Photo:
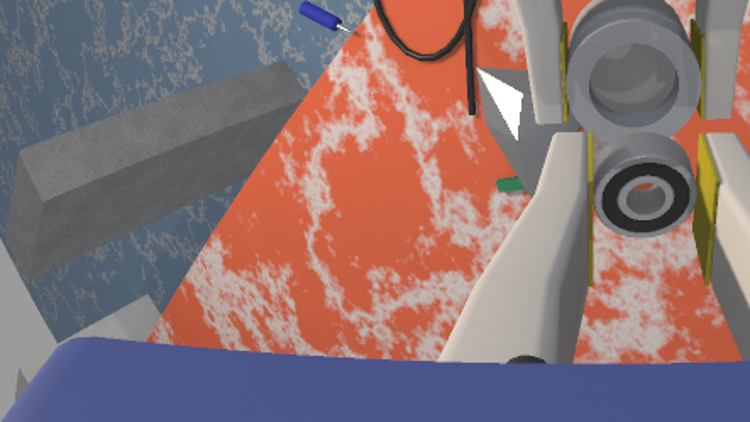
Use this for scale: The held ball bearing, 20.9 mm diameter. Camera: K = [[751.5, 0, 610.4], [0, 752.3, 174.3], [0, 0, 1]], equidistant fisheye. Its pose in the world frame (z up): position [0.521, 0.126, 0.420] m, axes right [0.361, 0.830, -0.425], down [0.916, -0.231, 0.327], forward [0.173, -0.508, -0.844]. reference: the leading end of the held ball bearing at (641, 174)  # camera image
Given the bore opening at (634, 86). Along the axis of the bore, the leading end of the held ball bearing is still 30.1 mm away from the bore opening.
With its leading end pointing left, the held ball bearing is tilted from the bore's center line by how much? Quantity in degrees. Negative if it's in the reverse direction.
2

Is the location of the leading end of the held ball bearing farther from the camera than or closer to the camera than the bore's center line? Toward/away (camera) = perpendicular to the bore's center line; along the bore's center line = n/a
farther

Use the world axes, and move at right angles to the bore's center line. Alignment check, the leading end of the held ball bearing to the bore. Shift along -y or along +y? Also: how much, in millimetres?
3.5 mm +y

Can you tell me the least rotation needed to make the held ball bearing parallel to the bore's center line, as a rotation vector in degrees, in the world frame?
[0, -8, 3]

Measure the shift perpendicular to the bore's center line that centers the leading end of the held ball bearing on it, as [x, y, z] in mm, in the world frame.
[-7.1, 3.5, 0.9]

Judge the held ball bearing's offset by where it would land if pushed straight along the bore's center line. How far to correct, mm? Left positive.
-1.0 mm

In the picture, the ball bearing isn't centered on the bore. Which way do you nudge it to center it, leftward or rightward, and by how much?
Rightward, 1.0 mm

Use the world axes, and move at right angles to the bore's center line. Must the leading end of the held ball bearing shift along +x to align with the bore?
no
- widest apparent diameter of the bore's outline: 90 px
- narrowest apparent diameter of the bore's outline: 84 px
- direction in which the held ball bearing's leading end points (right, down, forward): [-0.08, -0.59, 0.80]
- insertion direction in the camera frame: [-0.02, -0.47, 0.88]
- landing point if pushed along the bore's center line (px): (633, 116)
